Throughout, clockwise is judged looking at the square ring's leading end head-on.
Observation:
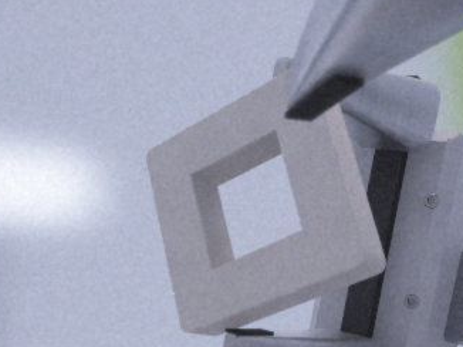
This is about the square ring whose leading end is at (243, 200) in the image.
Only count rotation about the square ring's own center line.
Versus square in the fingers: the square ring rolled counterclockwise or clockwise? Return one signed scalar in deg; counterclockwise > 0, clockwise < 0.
30
